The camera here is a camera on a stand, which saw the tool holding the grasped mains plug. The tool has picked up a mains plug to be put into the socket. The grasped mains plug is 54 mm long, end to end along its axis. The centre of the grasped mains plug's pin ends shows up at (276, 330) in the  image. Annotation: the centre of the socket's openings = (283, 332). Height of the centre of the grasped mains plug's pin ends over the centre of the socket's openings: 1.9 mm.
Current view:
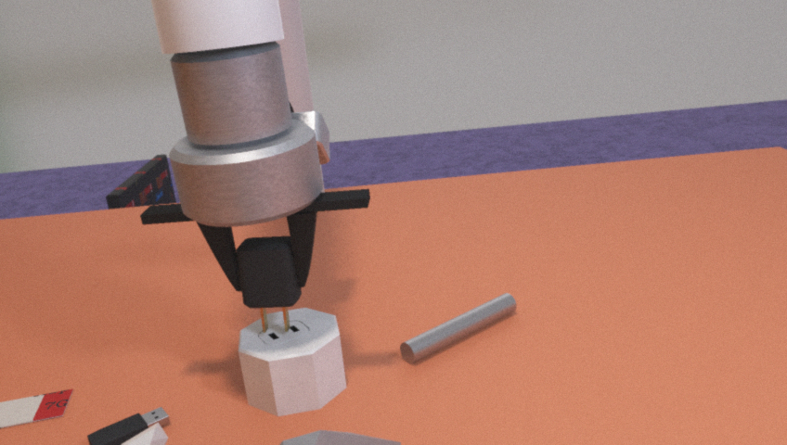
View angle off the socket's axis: 63 degrees
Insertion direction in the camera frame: [0.09, 0.94, 0.34]
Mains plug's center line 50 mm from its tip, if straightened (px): (263, 249)
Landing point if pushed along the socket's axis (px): (277, 333)
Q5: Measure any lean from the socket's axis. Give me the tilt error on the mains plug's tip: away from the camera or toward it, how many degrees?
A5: Toward the camera, 4°
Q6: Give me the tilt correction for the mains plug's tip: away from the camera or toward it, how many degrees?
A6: Away from the camera, 4°
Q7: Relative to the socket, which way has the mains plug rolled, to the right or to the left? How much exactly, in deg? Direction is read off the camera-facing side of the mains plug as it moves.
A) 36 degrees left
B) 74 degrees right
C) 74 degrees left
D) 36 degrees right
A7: A
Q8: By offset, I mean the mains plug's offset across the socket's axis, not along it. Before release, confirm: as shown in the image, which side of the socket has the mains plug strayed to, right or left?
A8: Left
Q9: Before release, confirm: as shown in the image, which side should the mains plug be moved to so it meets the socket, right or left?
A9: Right
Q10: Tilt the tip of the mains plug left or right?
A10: Right
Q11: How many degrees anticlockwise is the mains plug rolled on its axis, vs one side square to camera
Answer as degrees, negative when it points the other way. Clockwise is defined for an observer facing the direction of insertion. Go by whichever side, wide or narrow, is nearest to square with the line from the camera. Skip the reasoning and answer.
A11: -16
